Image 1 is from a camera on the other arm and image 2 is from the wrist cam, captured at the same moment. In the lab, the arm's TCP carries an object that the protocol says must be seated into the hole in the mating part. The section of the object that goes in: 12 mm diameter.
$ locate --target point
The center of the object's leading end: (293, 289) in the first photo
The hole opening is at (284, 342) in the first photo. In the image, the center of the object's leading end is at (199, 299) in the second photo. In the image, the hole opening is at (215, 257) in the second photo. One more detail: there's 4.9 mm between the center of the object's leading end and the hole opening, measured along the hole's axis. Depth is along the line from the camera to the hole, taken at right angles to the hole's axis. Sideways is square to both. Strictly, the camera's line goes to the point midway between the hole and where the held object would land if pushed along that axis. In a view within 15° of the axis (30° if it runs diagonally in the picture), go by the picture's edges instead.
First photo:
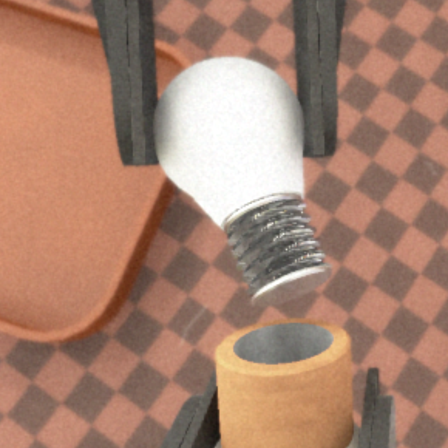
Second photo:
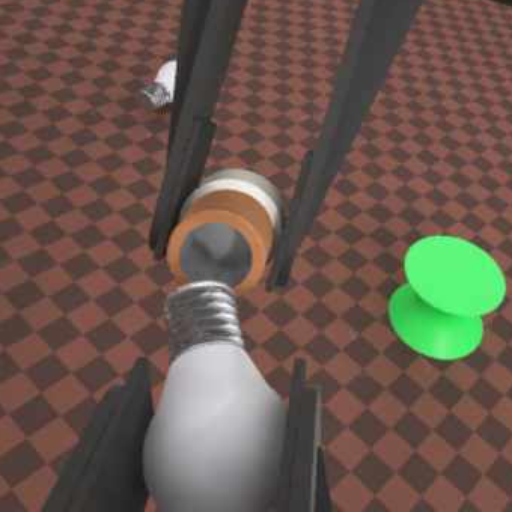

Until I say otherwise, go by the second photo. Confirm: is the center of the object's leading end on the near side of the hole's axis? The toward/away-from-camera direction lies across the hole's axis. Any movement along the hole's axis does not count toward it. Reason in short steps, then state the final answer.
The second photo: leading end at (199, 299), hole at (215, 257)
The first photo: leading end at (293, 289), hole at (284, 342)
Let g be the gap along the axis, d the offset away from the second photo's camera, and s the offset to the right in the second photo
s ≈ 0.8 mm
In the second photo it looks 7.3 mm out along the axis: 0.41 g + 0.91 d - 0.01 s = 7.3
In the first photo it looks 6.7 mm out along the axis: 0.92 g + 0.36 d + 0.16 s = 6.7
Solving: g = 4.9 mm, d = 5.8 mm
Answer: No
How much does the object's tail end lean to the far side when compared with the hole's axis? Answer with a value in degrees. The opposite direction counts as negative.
24
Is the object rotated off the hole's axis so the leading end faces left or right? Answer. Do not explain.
Left
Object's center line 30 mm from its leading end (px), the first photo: (220, 105)
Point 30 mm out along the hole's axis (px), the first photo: (272, 108)
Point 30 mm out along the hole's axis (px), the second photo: (171, 343)
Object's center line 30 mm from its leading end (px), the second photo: (226, 482)
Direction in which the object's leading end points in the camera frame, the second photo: [-0.28, -0.70, 0.66]
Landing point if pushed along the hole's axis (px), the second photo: (205, 287)
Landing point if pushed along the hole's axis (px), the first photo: (295, 324)
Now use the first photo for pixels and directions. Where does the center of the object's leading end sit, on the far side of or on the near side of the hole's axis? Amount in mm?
Far side, 5.7 mm
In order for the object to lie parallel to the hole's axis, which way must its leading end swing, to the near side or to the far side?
Far side
